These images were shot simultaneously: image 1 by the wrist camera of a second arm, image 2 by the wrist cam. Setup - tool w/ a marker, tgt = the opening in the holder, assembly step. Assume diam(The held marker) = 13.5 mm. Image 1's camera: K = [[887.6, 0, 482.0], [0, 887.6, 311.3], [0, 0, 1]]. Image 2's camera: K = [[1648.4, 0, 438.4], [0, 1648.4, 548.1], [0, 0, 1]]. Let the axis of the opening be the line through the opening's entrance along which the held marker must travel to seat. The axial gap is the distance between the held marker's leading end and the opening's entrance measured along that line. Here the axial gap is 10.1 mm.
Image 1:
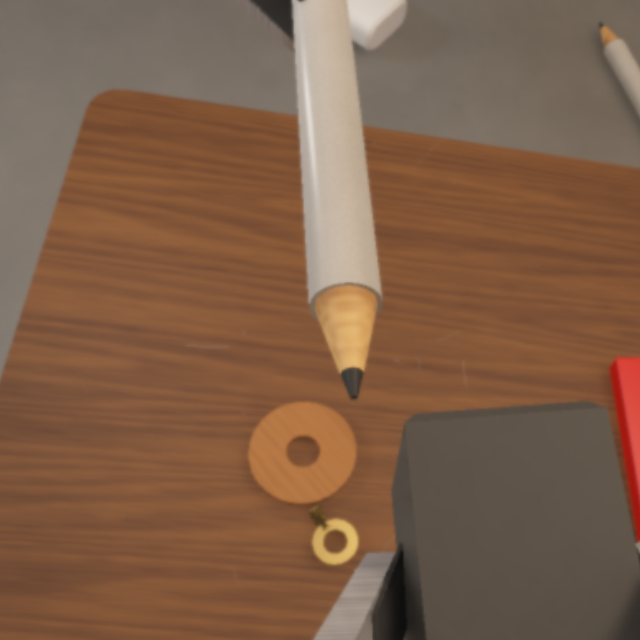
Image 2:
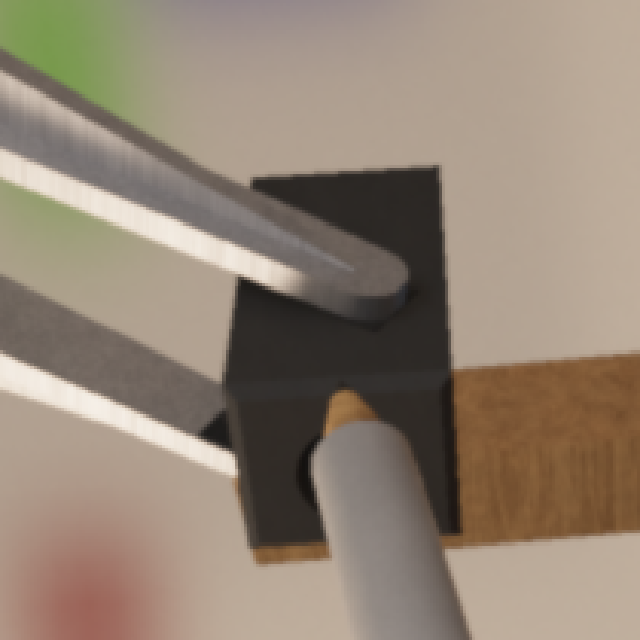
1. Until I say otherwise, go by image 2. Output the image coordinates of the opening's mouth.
(357, 475)

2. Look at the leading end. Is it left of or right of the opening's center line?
left

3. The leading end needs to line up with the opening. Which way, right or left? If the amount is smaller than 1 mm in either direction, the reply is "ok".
right

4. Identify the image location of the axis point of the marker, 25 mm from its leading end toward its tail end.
(367, 483)

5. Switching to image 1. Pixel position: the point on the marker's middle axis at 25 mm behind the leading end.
(344, 285)

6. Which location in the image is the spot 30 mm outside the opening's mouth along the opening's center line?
(471, 292)

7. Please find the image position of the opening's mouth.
(493, 443)

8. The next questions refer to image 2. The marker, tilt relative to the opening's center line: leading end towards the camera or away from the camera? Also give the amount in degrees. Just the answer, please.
1° away

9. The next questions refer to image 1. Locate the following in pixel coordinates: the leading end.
(354, 397)

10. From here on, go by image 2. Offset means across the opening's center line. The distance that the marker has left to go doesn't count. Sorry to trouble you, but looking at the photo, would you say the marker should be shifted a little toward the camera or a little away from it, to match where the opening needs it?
away

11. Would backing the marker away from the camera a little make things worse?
No

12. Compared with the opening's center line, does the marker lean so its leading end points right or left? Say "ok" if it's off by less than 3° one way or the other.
left

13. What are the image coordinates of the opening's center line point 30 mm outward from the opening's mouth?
(354, 598)

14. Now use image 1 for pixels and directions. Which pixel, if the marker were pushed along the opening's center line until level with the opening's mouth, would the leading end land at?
(358, 453)

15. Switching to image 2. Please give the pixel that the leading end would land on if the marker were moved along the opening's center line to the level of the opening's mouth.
(341, 347)

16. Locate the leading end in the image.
(340, 384)

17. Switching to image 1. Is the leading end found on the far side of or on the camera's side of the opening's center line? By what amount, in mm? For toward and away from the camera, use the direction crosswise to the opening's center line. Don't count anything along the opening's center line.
3.3 mm to the camera's side

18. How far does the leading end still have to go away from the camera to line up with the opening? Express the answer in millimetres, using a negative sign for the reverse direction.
+3.3
